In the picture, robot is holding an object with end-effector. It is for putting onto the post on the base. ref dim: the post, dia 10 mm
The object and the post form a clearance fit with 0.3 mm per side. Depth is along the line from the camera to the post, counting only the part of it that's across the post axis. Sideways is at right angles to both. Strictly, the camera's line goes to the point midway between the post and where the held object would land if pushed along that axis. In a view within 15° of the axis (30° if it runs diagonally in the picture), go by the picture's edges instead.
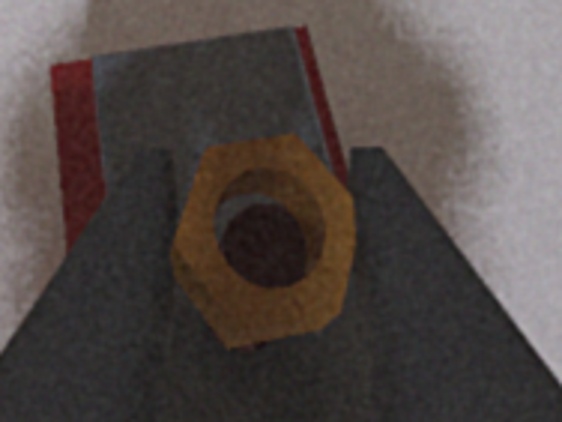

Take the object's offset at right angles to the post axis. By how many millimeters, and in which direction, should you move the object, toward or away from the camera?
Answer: 0.7 mm away from the camera

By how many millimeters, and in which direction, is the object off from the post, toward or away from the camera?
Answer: 0.7 mm toward the camera

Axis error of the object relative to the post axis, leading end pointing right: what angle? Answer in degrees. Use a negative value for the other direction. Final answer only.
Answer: -3

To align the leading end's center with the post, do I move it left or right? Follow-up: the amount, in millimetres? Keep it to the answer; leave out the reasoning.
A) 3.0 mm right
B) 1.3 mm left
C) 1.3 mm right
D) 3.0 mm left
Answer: C

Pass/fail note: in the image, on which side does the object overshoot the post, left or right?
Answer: Left

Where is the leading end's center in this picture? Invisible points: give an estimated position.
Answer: (255, 249)

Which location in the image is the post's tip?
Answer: (268, 251)

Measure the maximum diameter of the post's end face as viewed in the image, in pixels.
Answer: 104

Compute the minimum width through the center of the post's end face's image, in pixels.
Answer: 92

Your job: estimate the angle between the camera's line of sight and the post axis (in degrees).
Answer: 15

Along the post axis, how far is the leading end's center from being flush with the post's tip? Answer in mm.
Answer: 1.2 mm

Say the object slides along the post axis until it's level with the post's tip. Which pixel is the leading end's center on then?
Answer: (253, 252)

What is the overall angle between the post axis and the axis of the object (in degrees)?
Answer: 3
